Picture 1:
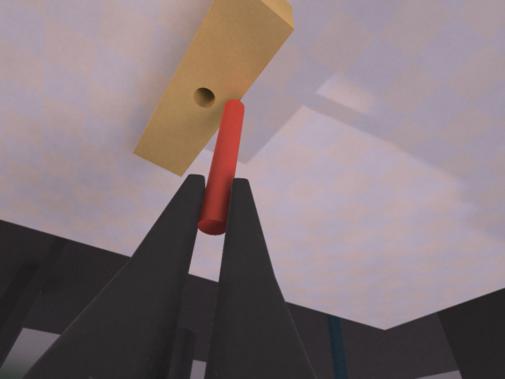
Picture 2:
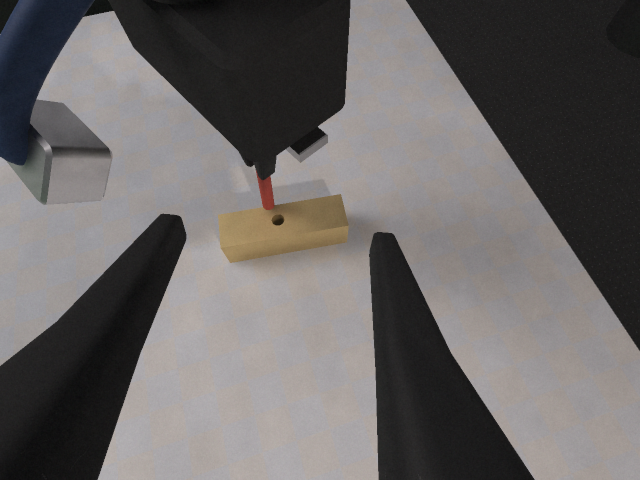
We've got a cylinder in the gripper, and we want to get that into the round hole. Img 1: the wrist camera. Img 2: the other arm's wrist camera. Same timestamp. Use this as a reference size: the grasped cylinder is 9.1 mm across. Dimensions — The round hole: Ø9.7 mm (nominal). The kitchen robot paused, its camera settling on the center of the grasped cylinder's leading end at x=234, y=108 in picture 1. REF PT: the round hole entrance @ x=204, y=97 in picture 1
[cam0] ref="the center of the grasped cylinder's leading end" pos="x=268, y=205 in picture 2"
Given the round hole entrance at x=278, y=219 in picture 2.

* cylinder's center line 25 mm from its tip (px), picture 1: x=227, y=146
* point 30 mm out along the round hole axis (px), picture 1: x=191, y=139
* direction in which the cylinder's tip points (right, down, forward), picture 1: [0.07, -0.76, 0.64]
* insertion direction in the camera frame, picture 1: [0.05, -0.73, 0.69]
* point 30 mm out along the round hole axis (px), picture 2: x=272, y=198
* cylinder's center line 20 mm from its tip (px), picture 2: x=266, y=189
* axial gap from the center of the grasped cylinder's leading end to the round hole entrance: 2.6 mm
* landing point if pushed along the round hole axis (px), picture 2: x=269, y=206
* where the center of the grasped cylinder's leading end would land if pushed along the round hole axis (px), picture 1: x=235, y=105
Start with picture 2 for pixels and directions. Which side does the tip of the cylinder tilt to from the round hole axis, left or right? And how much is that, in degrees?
3° left
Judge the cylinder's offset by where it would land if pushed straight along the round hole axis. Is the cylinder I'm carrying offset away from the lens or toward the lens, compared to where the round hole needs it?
It's offset away from the lens.
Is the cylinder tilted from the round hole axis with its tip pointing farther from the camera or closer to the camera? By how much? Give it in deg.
1° closer
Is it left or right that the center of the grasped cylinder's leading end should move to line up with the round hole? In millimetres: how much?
4.0 mm right
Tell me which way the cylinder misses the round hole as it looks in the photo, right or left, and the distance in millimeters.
Left, 4.0 millimeters
